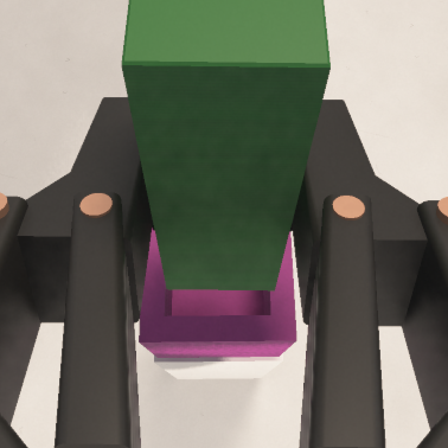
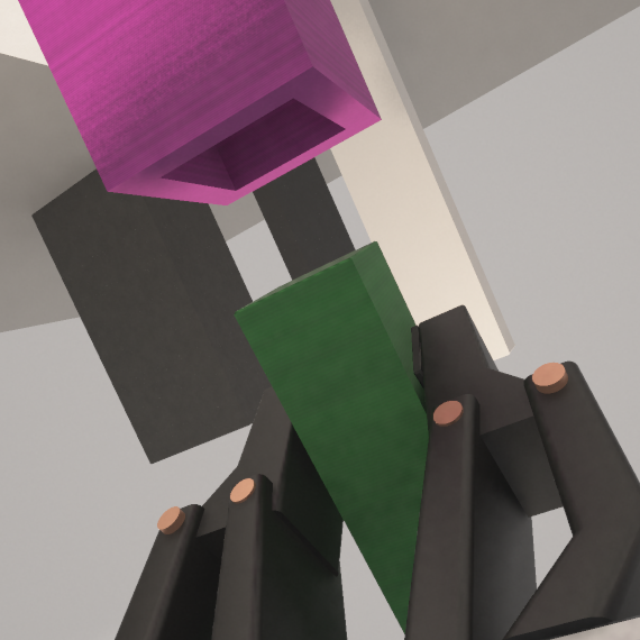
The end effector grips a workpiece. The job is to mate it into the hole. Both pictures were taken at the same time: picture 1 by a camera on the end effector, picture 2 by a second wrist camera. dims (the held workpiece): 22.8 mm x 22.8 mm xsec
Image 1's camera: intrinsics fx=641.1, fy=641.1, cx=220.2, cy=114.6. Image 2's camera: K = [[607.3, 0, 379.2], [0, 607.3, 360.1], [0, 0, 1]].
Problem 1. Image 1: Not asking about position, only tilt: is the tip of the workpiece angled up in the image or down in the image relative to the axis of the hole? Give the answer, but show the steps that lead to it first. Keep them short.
Tip at (221, 239)
50 mm back along its center line: (223, 118)
If it were straight, that would be at (221, 159)
The difference has a component of 42.7 px up in the image
At about 6.04 px/mm, that's 42.7 / 6.04 = 7.1 mm
Its rear end leans asin(7.1 / 50) = 8° that way, so its tip points down in the image
=> Down
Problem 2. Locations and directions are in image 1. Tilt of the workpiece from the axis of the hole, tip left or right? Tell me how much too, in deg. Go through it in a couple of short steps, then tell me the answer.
Tip at (221, 239)
50 mm back along its center line: (223, 118)
If it were straight, that would be at (221, 159)
The difference has a component of 2.2 px right
At about 6.54 px/mm, that's 2.2 / 6.54 = 0.3 mm
Its rear end leans asin(0.3 / 50) = 0° that way
=> 0°
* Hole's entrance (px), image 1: (217, 261)
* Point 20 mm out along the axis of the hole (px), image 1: (216, 243)
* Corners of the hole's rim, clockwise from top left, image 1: (166, 212), (266, 211), (271, 314), (164, 316)
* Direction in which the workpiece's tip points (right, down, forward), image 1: [-0.01, 0.54, 0.84]
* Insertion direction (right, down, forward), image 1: [0.00, 0.42, 0.91]
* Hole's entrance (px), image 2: (260, 151)
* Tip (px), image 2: (309, 274)
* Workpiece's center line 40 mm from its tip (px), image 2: (402, 460)
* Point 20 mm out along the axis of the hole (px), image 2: (306, 255)
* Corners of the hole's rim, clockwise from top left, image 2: (159, 177), (293, 98), (346, 129), (235, 190)
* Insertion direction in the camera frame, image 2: [-0.40, -0.91, -0.07]
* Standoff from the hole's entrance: 23.2 mm
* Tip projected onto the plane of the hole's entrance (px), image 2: (255, 154)
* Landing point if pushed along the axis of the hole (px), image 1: (221, 261)
